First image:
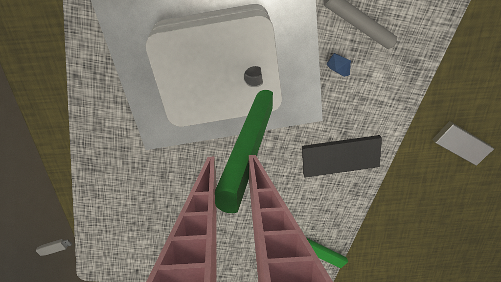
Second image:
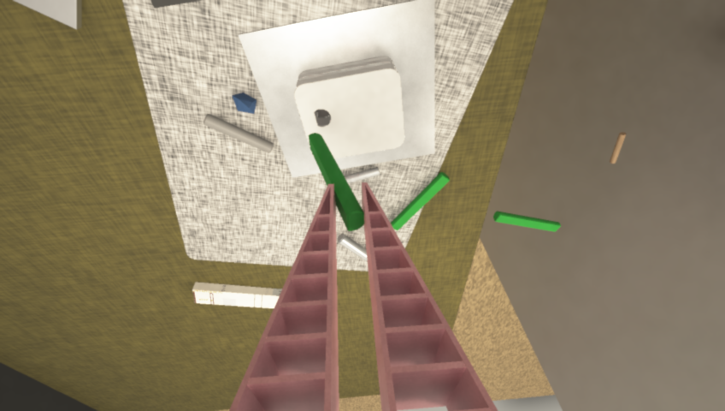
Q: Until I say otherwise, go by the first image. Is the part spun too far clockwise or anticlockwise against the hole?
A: clockwise
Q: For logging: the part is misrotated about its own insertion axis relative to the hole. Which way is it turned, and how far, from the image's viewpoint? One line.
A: clockwise 8 degrees
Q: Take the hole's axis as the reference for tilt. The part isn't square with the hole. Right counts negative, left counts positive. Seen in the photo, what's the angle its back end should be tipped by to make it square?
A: -16°
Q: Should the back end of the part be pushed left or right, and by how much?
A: Right, 16°
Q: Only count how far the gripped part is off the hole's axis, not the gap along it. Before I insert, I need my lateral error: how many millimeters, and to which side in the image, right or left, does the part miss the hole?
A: 4.6 mm, right
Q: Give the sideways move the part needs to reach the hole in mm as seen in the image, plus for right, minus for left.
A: -4.6 mm
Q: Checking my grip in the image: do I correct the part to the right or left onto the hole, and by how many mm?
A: Left, 4.6 mm
